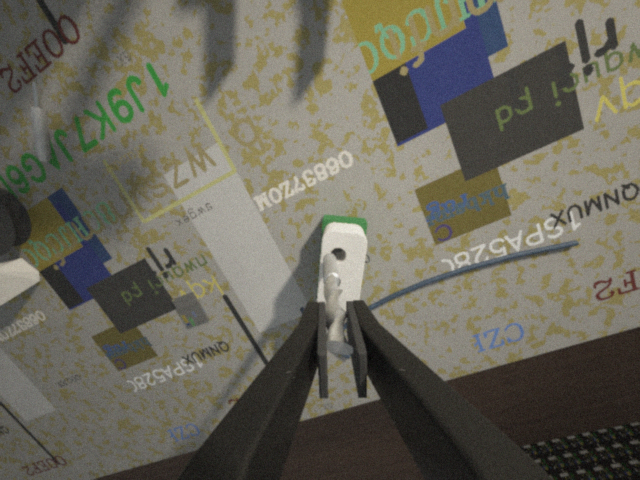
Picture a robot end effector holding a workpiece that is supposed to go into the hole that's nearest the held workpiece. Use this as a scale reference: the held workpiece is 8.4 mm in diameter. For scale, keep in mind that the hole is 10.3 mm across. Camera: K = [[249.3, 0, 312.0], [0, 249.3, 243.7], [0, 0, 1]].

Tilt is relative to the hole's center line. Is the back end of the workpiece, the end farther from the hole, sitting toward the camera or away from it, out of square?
Toward the camera
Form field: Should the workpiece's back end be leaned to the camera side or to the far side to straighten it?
The back end should be leaned 5° to the far side.
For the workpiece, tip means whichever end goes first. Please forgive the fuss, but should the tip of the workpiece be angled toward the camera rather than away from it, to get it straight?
Yes
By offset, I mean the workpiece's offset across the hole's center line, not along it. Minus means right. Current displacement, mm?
5.3 mm
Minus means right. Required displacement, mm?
-5.3 mm
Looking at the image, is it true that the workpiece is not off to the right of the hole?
Yes
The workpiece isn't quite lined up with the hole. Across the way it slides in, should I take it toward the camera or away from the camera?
toward
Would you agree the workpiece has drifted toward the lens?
No
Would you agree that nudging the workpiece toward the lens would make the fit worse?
No
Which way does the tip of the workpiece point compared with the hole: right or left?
Left
